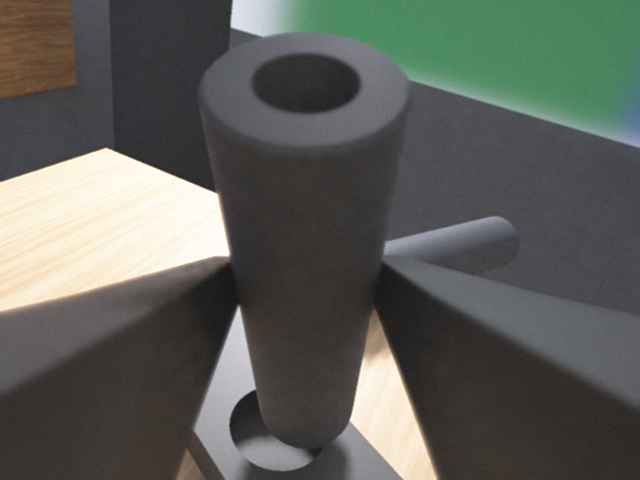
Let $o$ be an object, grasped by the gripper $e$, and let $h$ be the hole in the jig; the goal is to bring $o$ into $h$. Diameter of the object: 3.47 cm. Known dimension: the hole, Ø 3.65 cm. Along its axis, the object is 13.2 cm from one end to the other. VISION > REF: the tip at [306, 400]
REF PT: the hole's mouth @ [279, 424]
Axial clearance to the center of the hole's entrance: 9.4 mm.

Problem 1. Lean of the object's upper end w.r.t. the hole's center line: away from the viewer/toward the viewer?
toward
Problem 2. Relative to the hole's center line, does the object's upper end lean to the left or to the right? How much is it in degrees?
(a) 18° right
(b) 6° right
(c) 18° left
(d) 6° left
d
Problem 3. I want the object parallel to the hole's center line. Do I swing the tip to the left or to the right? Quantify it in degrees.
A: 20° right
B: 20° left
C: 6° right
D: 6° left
D
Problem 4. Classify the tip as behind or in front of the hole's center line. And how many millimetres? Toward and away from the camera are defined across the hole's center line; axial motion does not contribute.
behind, 6.1 mm
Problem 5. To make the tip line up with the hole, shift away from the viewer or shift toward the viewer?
toward
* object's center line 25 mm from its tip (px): [306, 370]
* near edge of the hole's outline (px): [267, 469]
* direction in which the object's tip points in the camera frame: [-0.02, 0.64, 0.76]
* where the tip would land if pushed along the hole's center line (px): [302, 416]
